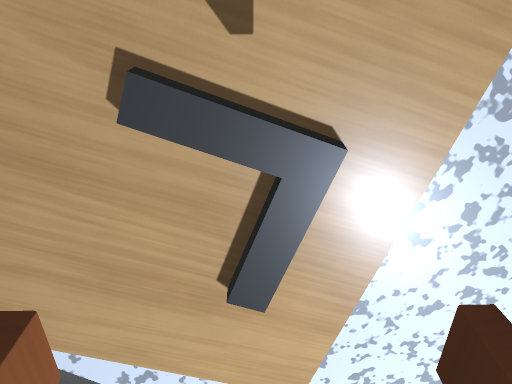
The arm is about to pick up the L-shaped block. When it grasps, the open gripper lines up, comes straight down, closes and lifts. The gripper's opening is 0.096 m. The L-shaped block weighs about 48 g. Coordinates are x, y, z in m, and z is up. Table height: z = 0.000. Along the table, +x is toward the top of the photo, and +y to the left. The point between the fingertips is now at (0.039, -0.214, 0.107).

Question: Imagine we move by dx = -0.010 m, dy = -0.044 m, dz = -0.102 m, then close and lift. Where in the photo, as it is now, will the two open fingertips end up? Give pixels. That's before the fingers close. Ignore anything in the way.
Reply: (241, 190) and (431, 188)

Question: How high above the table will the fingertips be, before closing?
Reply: 0.006 m

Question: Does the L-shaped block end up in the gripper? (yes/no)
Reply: yes

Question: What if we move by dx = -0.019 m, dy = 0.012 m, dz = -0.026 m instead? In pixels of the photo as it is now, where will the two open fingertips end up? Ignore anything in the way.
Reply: (65, 320) and (358, 316)
